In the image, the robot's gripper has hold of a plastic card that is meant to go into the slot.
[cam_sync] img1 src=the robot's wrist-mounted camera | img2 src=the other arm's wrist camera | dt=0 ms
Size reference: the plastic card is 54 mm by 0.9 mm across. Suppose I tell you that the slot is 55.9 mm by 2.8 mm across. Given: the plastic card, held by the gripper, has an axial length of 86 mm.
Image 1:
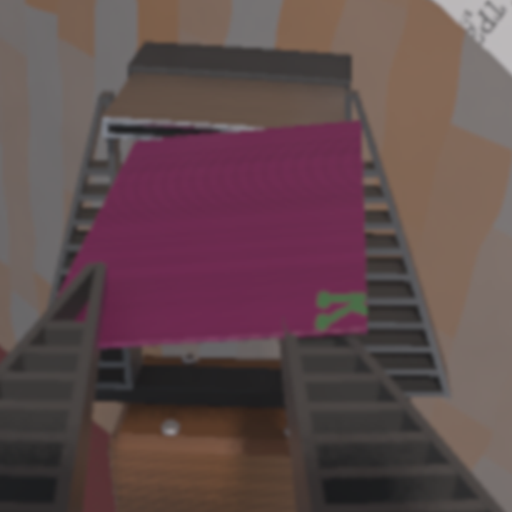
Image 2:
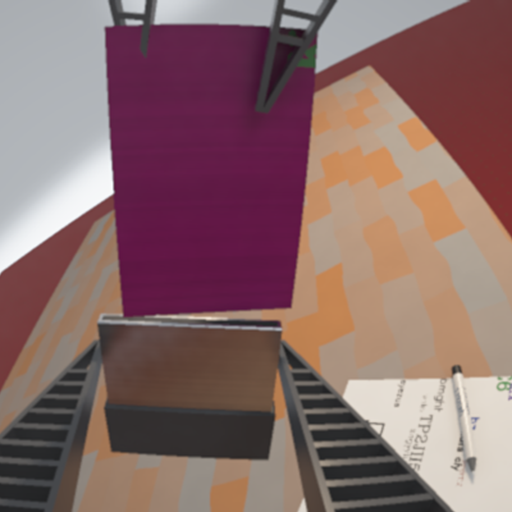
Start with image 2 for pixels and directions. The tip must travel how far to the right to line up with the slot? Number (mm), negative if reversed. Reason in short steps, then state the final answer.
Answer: Tip at (208, 312), slot at (189, 320)
Gap along the axis ≈ 1.9 mm
Pushed straight in, it lands at (208, 317)
Its miss has a component of 19.4 px to the right
Scale that way ≈ 3.17 px/mm
Offset = 19.4 / 3.17 = 6.1 mm
So: -6.1
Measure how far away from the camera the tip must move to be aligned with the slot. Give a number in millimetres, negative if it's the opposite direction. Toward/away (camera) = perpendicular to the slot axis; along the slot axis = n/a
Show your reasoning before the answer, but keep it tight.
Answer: Image 2: tip at (208, 312), slot at (189, 320)
Image 1: tip at (246, 131), slot at (221, 135)
Let g be the gap along the axis, d the offset away from image 2's camera, and s the offset to the right in image 2
s ≈ 6.1 mm
In image 2 it looks 2.6 mm out along the axis: 0.83 g + 0.55 d - 0.01 s = 2.6
In image 1 it looks -2.9 mm out along the axis: 0.39 g - 0.87 d - 0.29 s = -2.9
Solving: g = 1.8 mm, d = 2.1 mm
So: -2.1
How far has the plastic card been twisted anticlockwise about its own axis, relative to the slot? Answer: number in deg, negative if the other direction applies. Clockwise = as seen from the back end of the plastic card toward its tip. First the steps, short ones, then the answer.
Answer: Across its tip, its midline runs from (127, 316) to (287, 308)
Matched to the slot, that would run from (128, 309) to (289, 315)
So it's rolled about 10° anticlockwise
So: 10
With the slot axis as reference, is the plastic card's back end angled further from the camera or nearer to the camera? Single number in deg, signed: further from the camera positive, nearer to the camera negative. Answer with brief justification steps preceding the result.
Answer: If it were straight, the plastic card would be seen about 57° from end-on
It's seen about 56° from end-on
Its back end leans 57 - 56 = 1° nearer to the camera, so its tip points further from the camera
So: -1
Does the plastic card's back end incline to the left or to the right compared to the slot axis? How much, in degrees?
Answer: 0°
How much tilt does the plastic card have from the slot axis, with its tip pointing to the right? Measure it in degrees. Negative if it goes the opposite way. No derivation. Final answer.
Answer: 0
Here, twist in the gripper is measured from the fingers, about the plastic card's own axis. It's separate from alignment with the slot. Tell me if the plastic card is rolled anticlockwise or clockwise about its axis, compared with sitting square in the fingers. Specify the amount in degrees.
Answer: Anticlockwise, 10°
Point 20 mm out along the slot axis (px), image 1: (210, 169)
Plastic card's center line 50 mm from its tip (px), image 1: (221, 232)
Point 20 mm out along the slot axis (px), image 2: (188, 264)
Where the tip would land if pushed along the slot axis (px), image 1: (247, 128)
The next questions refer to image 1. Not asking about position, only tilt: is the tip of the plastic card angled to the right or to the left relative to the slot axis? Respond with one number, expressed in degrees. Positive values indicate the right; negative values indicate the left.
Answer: -1
